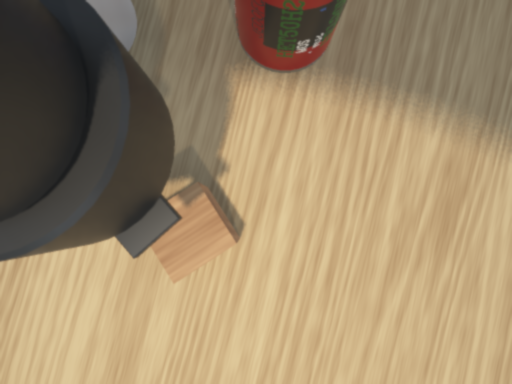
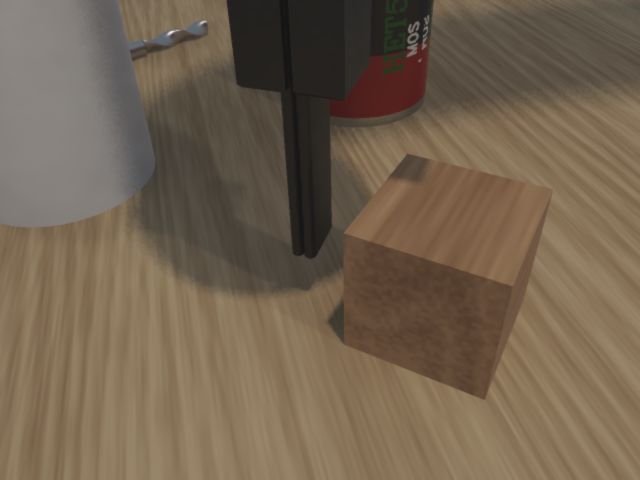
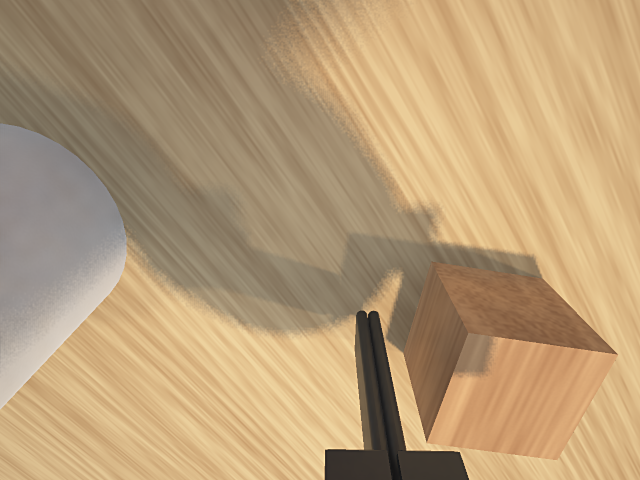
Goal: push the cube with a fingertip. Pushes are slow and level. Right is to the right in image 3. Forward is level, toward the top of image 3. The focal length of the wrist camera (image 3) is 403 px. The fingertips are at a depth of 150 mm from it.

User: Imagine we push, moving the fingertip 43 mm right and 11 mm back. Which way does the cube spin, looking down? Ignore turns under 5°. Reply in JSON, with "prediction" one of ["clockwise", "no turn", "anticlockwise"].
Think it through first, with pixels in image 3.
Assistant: The push goes from (366, 331) to (478, 356).
In image 3, it goes mostly right.
The center of mass is at (489, 353). Projected to the push's height, it's at (485, 345).
The push's line passes below the center of mass.
Pushing right, below the center of mass, turns it counterclockwise.
Answer: {"prediction": "anticlockwise"}
